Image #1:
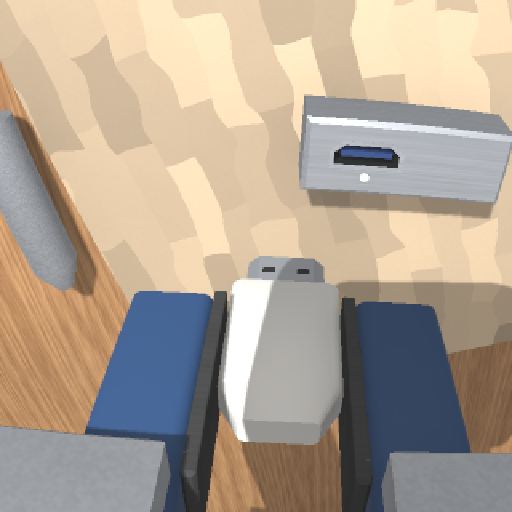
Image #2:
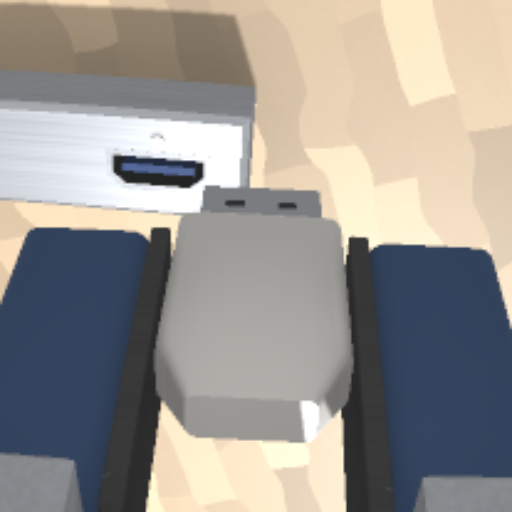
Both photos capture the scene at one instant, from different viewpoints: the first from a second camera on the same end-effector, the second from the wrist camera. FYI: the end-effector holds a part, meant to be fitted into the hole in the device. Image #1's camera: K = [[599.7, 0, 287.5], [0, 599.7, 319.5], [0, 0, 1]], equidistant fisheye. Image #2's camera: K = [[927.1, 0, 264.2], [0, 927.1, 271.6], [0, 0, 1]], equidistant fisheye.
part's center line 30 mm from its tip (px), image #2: (253, 359)
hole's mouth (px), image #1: (367, 156)
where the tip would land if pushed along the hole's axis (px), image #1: (285, 194)
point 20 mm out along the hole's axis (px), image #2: (133, 239)
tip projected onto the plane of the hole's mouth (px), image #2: (273, 117)
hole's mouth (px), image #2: (157, 171)
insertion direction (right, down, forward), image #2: [0.06, -0.55, 0.83]
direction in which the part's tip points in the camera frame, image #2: [0.02, -0.56, 0.83]
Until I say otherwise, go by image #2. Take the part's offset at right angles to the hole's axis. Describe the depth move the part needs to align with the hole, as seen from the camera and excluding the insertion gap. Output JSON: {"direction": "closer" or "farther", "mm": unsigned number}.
{"direction": "farther", "mm": 13.7}
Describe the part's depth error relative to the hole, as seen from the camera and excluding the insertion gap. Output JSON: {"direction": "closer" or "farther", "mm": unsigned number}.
{"direction": "closer", "mm": 13.7}
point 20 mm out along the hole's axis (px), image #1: (380, 205)
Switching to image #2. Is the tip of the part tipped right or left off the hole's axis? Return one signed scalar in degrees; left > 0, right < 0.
2
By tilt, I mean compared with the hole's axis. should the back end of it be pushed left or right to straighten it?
left
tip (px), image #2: (261, 203)
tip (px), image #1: (286, 265)
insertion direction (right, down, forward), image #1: [-0.01, -0.68, 0.73]
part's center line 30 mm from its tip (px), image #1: (280, 387)
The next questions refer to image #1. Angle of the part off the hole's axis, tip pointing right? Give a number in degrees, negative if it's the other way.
2
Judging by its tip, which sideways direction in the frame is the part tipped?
Right
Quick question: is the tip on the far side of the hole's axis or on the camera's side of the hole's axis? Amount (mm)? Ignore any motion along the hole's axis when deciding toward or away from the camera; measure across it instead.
far side, 6.9 mm
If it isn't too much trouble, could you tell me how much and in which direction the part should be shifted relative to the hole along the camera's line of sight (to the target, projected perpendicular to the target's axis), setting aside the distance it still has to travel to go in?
6.9 mm toward the camera
